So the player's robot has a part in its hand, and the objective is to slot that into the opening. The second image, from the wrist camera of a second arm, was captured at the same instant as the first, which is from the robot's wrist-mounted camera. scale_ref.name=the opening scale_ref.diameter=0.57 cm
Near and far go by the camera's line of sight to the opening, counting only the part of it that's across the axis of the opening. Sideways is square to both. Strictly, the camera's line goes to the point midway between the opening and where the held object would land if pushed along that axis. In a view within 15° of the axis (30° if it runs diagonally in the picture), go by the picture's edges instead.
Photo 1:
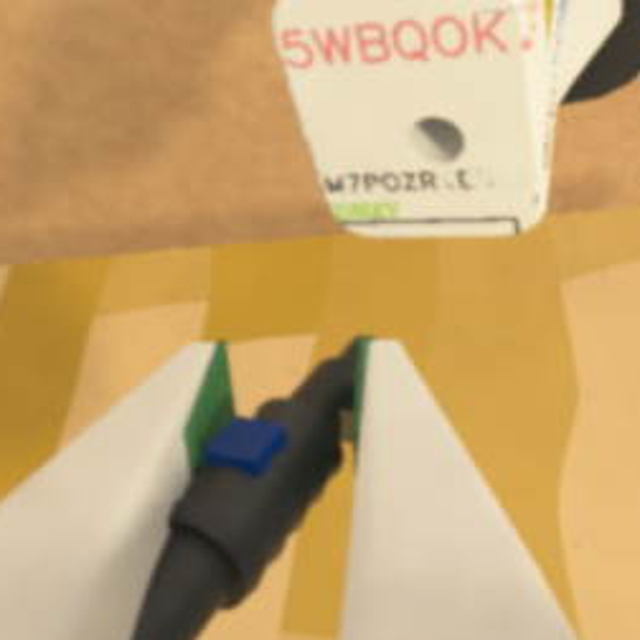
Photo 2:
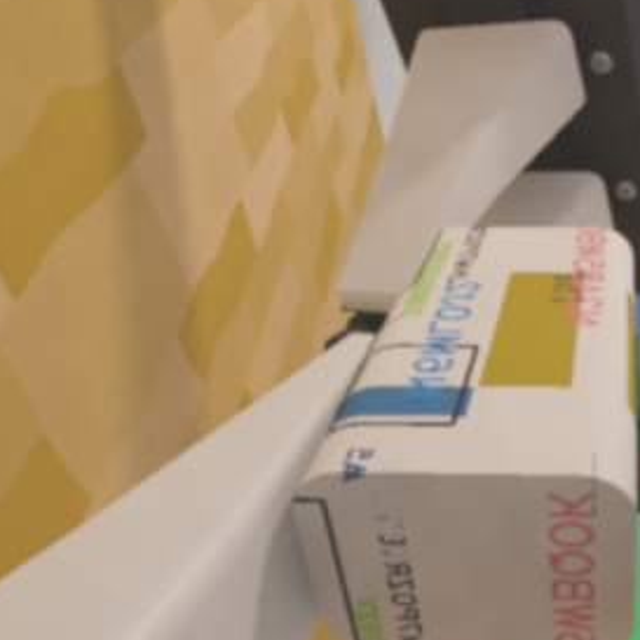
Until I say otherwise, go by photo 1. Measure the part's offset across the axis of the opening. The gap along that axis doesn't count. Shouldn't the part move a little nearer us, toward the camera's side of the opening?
Yes

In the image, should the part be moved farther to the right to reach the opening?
Yes

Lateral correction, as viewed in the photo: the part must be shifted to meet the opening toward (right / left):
Right

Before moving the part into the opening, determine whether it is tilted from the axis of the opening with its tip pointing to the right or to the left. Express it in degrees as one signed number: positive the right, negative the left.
15

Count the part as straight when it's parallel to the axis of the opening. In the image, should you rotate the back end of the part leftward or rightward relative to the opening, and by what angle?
Rightward, 15°

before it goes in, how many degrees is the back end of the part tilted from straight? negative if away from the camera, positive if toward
+13°

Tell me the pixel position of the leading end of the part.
(368, 352)

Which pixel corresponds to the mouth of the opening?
(435, 141)

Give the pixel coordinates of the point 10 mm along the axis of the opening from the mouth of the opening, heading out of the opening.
(417, 205)

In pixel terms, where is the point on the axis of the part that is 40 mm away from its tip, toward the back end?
(169, 600)

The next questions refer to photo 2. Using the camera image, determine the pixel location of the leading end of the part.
(337, 352)

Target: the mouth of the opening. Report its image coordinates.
(518, 287)

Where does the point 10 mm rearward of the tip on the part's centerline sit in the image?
(374, 329)

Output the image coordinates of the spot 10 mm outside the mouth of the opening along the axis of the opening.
(526, 256)

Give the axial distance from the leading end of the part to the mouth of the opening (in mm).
2 mm

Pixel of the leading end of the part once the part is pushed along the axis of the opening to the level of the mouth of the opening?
(333, 359)

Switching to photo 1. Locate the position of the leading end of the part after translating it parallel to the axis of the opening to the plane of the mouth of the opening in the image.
(371, 341)

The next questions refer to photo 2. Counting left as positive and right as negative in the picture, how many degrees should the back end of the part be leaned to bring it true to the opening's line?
19°

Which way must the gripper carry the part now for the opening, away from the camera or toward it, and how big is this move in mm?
Toward the camera, 25 mm.
